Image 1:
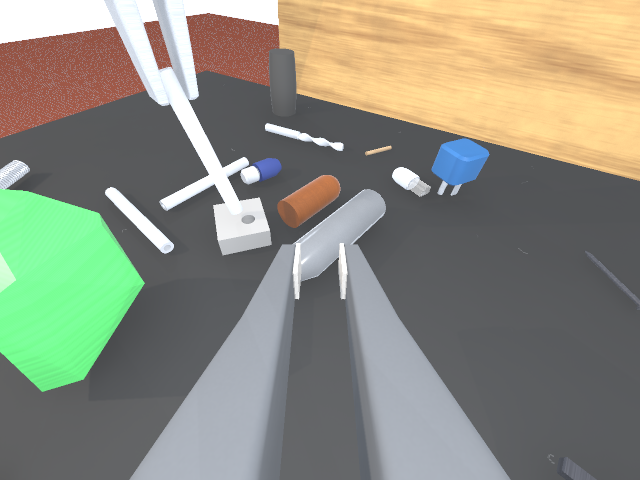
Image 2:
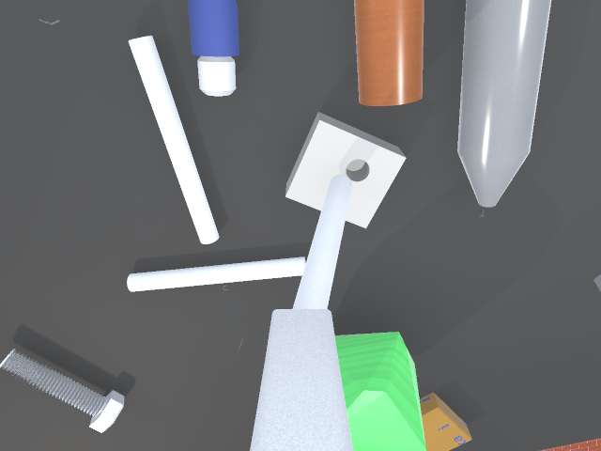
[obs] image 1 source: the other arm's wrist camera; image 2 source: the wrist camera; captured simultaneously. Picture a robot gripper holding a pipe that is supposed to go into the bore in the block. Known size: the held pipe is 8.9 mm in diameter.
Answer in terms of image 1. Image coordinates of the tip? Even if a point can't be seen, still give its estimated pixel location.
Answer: [236, 210]
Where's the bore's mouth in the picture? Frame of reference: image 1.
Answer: [248, 219]
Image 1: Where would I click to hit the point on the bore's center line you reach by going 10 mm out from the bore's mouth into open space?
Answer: [246, 208]
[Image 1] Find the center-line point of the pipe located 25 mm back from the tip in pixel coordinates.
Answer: [220, 180]
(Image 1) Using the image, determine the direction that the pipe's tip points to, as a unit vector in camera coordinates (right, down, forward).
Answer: [0.20, 0.70, 0.69]
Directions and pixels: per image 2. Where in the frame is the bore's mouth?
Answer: [357, 170]
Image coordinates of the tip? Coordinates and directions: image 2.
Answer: [340, 184]
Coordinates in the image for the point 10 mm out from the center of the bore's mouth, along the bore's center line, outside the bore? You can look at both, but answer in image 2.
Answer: [361, 179]
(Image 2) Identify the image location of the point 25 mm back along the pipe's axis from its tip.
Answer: [331, 221]
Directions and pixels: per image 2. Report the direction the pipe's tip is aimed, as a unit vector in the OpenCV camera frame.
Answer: [0.20, -0.58, 0.79]
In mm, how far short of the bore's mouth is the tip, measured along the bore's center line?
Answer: 5.5 mm
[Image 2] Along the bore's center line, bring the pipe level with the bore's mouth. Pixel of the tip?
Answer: [339, 179]
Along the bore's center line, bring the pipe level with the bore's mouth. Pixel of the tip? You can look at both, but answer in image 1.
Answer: [238, 216]
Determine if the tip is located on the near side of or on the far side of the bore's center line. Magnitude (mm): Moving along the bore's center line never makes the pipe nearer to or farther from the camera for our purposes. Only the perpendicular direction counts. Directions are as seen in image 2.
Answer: 1.5 mm to the far side
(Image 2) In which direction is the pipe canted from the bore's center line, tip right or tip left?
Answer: right
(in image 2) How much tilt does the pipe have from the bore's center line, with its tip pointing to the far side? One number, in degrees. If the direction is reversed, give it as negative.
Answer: -5
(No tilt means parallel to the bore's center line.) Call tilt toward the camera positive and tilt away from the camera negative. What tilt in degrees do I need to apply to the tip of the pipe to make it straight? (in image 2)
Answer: -5°
